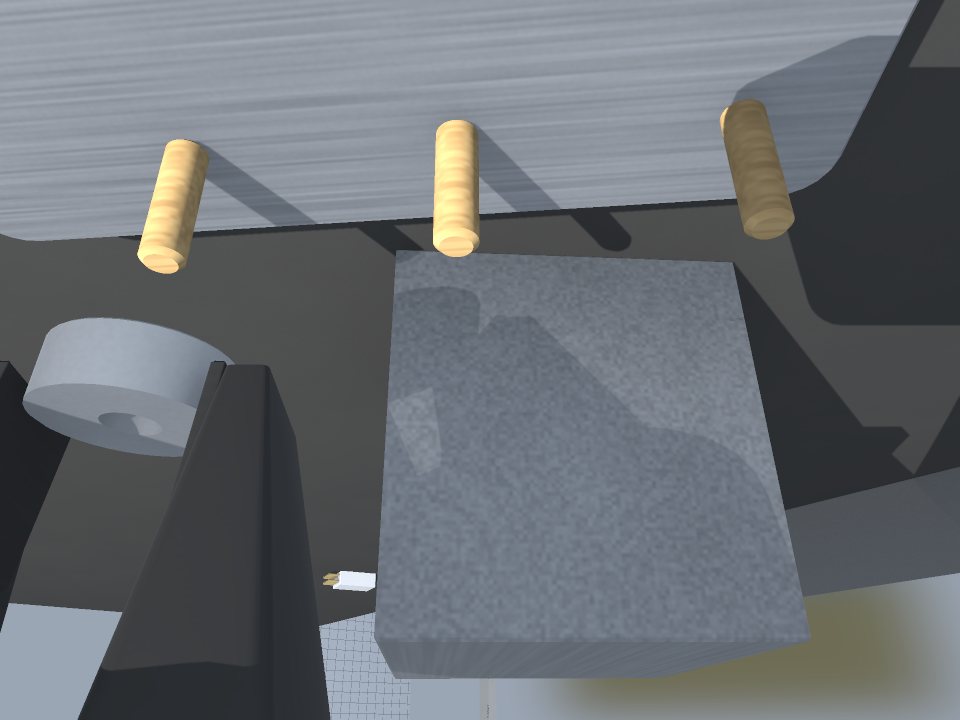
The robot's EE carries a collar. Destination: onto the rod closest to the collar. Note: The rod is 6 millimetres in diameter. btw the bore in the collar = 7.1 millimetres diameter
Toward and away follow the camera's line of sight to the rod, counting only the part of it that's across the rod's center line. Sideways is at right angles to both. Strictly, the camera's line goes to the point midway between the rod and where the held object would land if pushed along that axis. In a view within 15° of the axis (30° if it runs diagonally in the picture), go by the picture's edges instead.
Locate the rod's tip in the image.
(160, 264)

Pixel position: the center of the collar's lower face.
(148, 362)

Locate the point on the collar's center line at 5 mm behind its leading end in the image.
(137, 399)

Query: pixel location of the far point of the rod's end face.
(159, 272)

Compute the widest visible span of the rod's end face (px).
37

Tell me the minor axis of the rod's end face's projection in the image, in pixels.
18

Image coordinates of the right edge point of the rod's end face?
(178, 268)

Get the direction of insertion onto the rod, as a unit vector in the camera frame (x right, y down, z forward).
[-0.01, -0.89, 0.47]

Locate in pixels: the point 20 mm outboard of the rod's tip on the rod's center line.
(127, 401)

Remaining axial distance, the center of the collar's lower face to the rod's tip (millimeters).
14.2 mm

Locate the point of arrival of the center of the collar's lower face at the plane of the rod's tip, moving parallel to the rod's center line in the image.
(170, 268)

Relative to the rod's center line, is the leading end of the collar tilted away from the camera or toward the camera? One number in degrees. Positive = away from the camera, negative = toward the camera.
-2

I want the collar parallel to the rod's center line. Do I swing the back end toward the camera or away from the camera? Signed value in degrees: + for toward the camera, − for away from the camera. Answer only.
2

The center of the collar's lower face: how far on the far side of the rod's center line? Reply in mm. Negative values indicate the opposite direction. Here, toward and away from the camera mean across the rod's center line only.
0.6
